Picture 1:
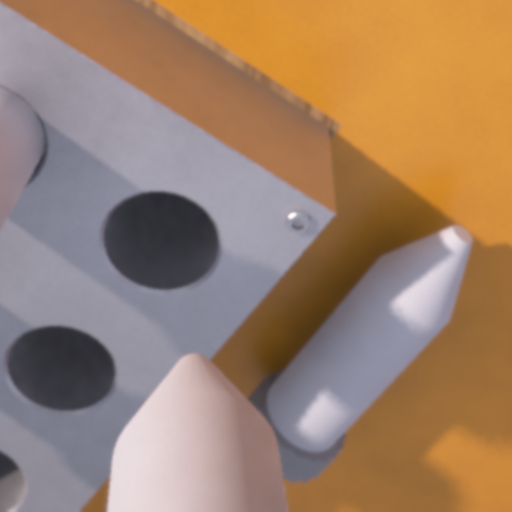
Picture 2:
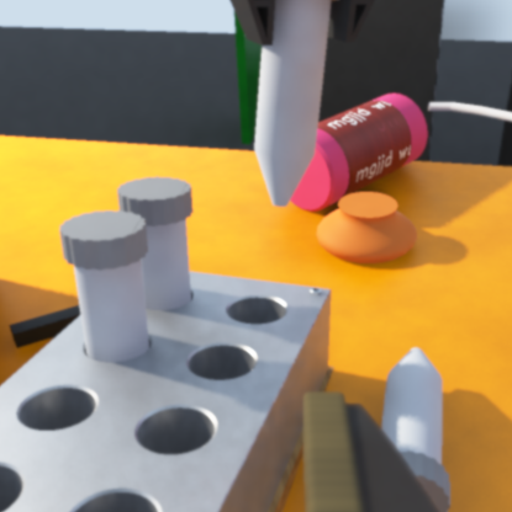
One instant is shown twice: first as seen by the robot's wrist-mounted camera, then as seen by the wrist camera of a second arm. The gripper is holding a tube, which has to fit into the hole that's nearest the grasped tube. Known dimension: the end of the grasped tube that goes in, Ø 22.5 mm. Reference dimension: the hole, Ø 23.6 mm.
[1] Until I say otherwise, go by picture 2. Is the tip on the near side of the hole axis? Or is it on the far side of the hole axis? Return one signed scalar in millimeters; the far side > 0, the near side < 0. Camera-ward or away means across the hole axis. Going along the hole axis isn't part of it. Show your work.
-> Picture 2: tip at [279, 204], hole at [256, 309]
Picture 1: tip at [194, 368], hole at [160, 244]
Let g be the gap along the axis, d the offset away from picture 2's camera, and s the offset to the right in picture 2
s ≈ 9.2 mm
In picture 2 it looks 39.9 mm out along the axis: 0.88 g + 0.47 d - 0.01 s = 39.9
In picture 1 it looks 17.6 mm out along the axis: 0.57 g - 0.82 d + 0.06 s = 17.6
Solving: g = 41.2 mm, d = 7.9 mm
Answer: 7.9
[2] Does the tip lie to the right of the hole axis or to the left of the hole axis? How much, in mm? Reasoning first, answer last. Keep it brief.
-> Tip at [279, 204], hole at [256, 309]
Gap along the axis ≈ 41.2 mm
Pushed straight in, it lands at [279, 300]
Its miss has a component of 22.7 px right
Scale that way ≈ 2.46 px/mm
Offset = 22.7 / 2.46 = 9.2 mm
Answer: Right, 9.2 mm
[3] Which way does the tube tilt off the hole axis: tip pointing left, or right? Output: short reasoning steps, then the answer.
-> Tip at [279, 204]
50 mm back along its center line: [292, 67]
If it were straight, that would be at [280, 69]
The difference has a component of 12.6 px right
At about 2.83 px/mm, that's 12.6 / 2.83 = 4.5 mm
Its tail end leans asin(4.5 / 50) = 5° that way, so its tip points left
Answer: Left
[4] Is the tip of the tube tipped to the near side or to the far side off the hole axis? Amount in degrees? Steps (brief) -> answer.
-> If it were straight, the tube would be seen about 70° from end-on
It's seen about 77° from end-on
Its tail end leans 77 - 70 = 7° to the far side, so its tip points to the near side
Answer: Near side, 7 degrees
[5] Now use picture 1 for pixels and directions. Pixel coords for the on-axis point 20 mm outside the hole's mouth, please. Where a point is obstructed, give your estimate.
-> [145, 306]
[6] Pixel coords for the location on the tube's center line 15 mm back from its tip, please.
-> [195, 434]
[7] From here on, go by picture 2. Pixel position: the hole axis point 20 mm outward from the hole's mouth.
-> [256, 263]
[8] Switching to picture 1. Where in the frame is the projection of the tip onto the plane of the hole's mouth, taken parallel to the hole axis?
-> [215, 226]
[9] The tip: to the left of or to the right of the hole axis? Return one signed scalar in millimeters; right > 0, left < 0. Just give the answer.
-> 10.0
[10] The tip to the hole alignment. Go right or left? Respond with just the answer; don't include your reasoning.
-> Left
